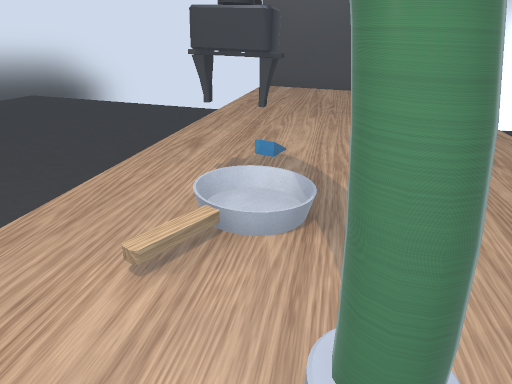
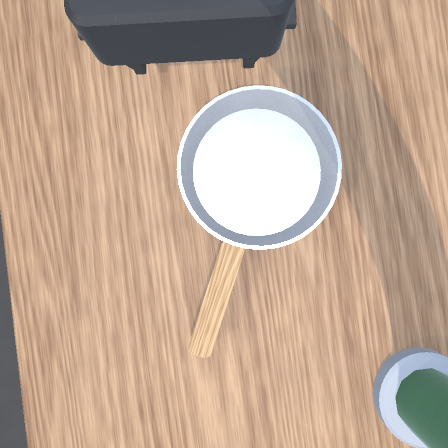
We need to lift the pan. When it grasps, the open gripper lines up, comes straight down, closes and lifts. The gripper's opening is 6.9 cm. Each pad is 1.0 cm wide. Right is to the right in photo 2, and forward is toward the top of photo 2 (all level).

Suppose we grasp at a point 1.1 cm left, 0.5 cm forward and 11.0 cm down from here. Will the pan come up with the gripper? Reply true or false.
false
